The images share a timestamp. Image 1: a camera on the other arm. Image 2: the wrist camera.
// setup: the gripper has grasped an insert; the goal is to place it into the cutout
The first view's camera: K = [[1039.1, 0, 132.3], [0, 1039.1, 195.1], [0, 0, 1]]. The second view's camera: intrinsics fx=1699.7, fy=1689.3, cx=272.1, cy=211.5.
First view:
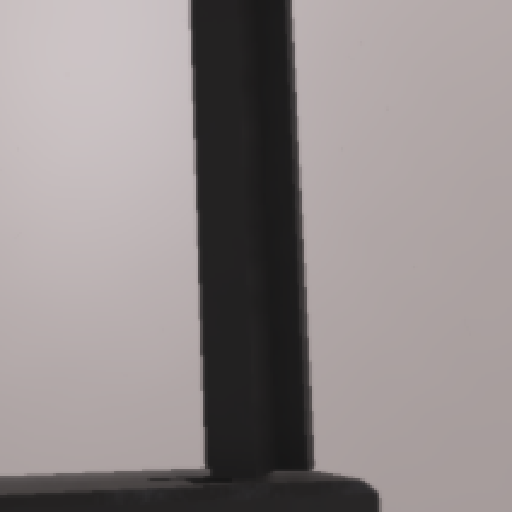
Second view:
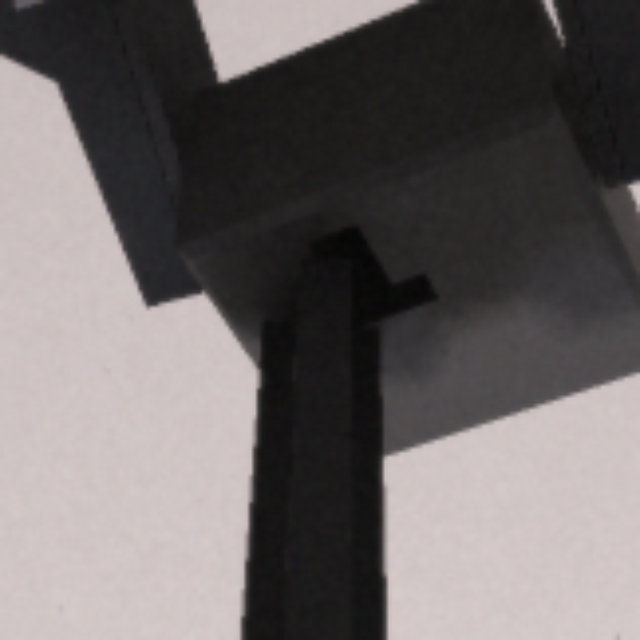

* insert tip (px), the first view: (249, 472)
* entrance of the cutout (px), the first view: (210, 479)
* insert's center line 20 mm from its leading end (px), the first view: (241, 277)
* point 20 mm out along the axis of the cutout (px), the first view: (201, 282)
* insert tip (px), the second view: (322, 305)
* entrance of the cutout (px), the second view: (357, 277)
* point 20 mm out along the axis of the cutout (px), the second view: (365, 430)
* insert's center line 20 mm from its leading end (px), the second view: (319, 452)
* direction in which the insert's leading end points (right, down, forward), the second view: [0.04, -0.57, 0.82]
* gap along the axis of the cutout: 0.5 mm
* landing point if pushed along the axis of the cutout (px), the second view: (322, 302)
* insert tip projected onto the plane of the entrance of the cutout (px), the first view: (249, 477)
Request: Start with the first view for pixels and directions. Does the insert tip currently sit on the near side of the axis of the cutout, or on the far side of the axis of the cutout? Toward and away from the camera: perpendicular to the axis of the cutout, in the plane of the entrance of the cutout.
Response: far side
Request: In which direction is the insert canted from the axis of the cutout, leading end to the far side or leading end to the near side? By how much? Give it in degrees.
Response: far side, 3 degrees
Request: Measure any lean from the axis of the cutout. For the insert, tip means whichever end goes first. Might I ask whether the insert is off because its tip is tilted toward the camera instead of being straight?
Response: No
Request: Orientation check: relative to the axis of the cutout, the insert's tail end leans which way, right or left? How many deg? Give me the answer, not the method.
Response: right, 1 degree
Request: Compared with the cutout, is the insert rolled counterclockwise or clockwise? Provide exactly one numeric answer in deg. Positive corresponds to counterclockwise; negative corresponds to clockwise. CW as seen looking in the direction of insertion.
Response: -28
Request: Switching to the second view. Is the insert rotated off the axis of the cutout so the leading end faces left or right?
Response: right
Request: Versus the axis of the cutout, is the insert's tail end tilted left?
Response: yes
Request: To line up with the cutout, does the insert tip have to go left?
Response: no
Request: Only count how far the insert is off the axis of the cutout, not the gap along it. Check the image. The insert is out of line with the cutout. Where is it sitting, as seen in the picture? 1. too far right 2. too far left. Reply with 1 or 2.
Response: 2
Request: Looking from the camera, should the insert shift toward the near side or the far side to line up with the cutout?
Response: Near side
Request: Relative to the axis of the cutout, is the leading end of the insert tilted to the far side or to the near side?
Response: far side
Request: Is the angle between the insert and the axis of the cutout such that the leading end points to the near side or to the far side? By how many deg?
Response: far side, 3 degrees
